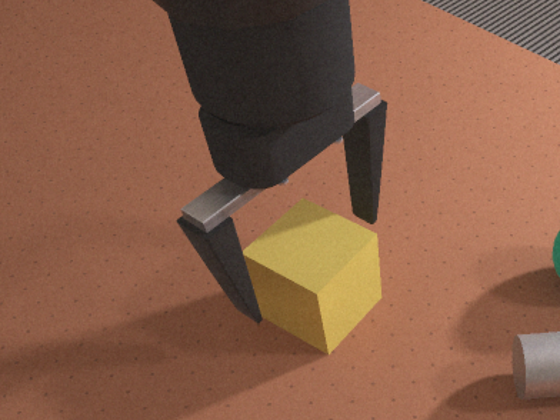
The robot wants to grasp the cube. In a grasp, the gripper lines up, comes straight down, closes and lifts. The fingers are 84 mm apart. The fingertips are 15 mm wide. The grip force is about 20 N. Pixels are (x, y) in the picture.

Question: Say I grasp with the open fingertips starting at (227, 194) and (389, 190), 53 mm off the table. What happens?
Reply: The fingers miss it, and close on air.
